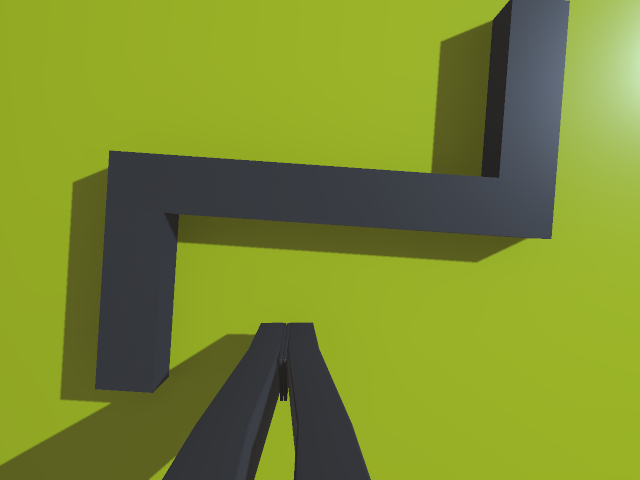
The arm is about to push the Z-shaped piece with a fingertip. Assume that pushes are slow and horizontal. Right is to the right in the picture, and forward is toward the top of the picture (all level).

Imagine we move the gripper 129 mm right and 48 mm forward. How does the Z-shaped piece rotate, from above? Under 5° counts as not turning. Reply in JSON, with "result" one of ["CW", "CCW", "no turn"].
{"result": "no turn"}
